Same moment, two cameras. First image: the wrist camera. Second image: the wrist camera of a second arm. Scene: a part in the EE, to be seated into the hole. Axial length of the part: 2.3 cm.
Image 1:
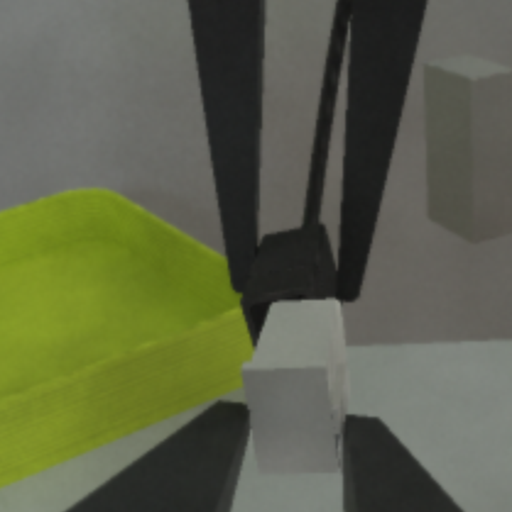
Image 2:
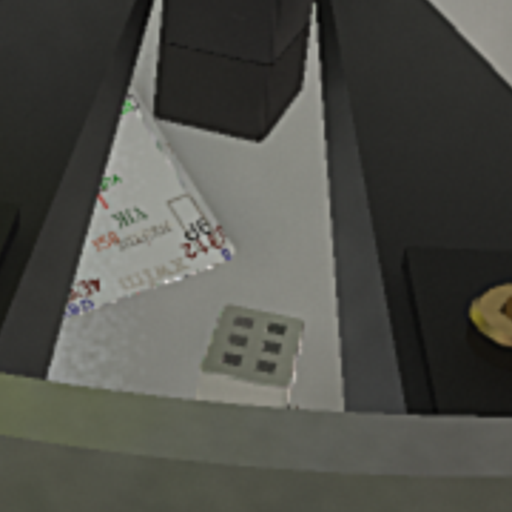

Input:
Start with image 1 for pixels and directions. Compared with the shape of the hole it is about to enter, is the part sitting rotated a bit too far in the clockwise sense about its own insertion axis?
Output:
Yes

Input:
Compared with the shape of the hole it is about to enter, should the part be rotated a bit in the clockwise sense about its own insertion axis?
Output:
No

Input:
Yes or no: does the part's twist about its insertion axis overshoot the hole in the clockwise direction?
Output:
Yes

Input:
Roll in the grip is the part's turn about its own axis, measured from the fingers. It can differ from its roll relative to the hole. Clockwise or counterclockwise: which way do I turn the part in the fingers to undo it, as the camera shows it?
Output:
clockwise

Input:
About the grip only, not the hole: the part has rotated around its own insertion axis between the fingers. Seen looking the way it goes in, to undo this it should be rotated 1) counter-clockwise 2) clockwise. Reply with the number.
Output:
2

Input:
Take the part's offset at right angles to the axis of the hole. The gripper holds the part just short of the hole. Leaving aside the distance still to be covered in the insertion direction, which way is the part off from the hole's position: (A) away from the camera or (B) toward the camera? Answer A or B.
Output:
B

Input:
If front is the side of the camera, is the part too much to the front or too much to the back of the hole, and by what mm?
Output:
Too much to the front, 14.1 mm.

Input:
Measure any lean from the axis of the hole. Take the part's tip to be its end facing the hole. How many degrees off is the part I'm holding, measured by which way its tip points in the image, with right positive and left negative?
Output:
2°

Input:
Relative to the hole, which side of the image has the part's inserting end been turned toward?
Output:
Right

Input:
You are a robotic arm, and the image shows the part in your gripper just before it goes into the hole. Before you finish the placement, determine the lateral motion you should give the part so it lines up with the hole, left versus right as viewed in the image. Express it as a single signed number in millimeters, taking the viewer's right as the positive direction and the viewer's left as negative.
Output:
-4.0 mm

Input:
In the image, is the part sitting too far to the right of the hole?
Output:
Yes
